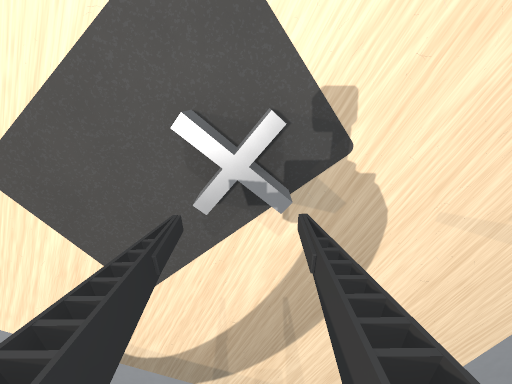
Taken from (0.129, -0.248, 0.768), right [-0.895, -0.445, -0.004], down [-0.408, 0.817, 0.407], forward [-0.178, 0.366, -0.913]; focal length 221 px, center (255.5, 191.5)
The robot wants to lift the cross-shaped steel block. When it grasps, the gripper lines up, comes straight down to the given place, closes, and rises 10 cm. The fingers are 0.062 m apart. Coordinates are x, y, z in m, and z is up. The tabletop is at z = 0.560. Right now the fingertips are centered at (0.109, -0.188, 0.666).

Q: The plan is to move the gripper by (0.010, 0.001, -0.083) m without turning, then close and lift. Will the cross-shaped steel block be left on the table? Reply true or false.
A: false
